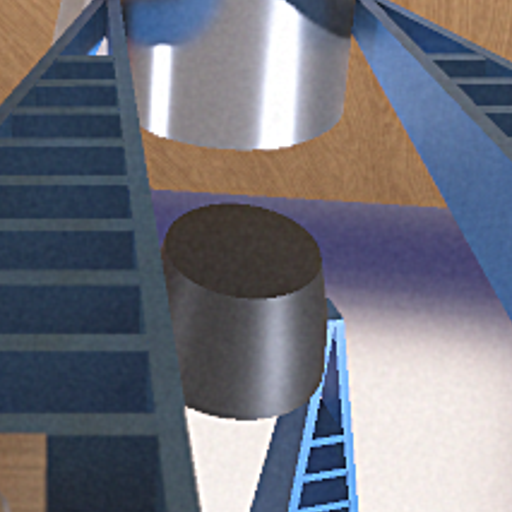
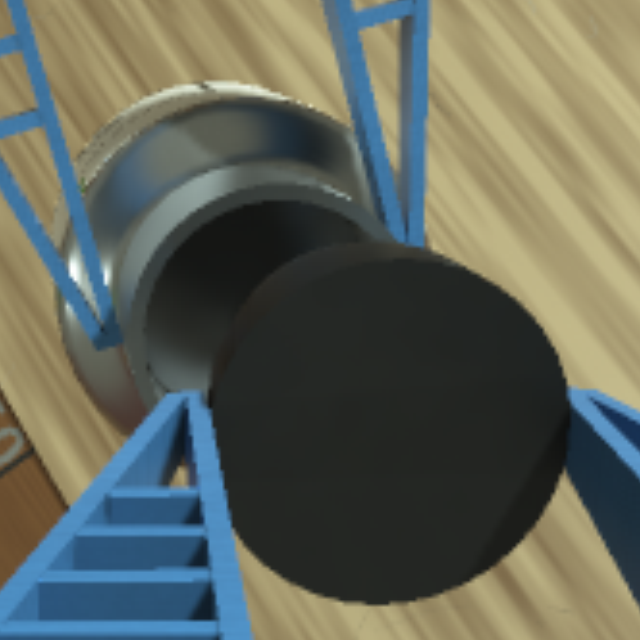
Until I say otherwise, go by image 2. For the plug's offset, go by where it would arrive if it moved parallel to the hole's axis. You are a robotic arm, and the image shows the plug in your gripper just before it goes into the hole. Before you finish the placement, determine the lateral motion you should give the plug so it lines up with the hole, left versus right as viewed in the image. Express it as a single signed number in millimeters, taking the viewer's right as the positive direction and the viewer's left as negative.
-3.6 mm
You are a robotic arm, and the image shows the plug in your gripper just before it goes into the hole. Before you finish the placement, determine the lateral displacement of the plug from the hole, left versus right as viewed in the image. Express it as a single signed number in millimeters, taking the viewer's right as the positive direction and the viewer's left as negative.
+3.6 mm
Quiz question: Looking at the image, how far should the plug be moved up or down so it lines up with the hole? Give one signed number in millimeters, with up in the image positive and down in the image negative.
-1.8 mm
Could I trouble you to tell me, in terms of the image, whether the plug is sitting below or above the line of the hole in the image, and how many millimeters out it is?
Above, 1.8 mm
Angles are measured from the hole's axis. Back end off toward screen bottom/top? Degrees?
Toward screen bottom, 4°
